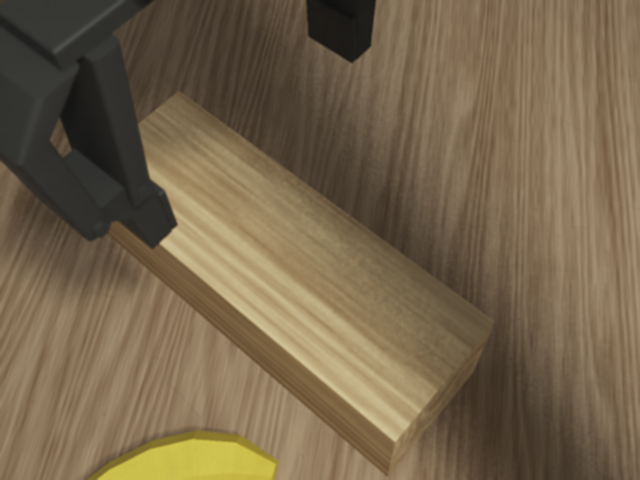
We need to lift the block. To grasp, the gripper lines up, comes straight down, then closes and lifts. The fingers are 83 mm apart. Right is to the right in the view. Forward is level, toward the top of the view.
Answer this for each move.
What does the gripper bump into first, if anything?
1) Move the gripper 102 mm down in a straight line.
Nothing
